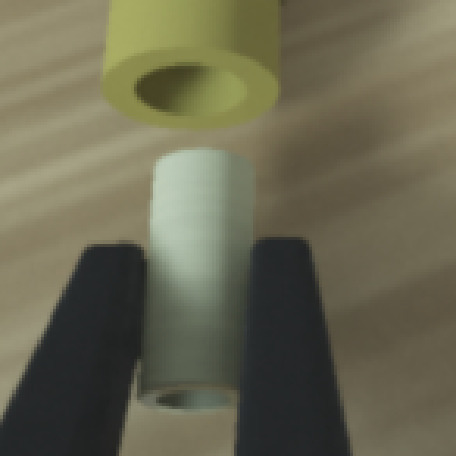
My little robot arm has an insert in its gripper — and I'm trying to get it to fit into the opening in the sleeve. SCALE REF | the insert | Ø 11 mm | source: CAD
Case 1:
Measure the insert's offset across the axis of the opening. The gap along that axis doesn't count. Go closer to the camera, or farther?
Farther.
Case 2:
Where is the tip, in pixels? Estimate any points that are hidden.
[204, 170]
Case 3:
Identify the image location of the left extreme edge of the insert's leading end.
[154, 169]
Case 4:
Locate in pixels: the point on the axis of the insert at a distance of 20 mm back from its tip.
[195, 366]
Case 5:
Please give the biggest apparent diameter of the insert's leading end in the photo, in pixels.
99 px
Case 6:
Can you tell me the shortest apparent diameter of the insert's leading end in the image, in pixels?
41 px
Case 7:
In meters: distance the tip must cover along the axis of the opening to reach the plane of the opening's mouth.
0.0101 m
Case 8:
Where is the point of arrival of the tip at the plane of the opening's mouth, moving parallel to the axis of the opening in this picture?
[209, 86]
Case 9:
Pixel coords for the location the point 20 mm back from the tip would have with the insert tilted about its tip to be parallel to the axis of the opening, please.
[194, 365]
